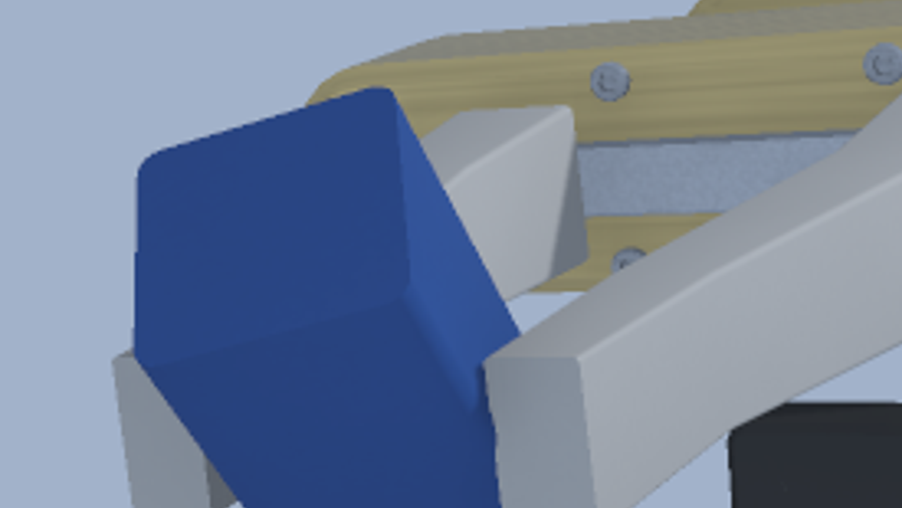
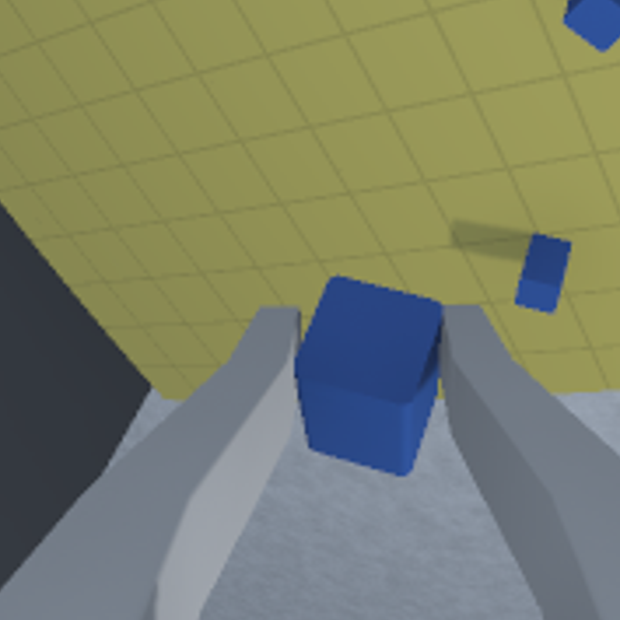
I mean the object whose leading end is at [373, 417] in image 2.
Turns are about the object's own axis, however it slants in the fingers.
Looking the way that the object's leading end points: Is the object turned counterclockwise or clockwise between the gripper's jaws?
clockwise

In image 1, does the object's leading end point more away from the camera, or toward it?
toward

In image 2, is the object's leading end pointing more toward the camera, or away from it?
away
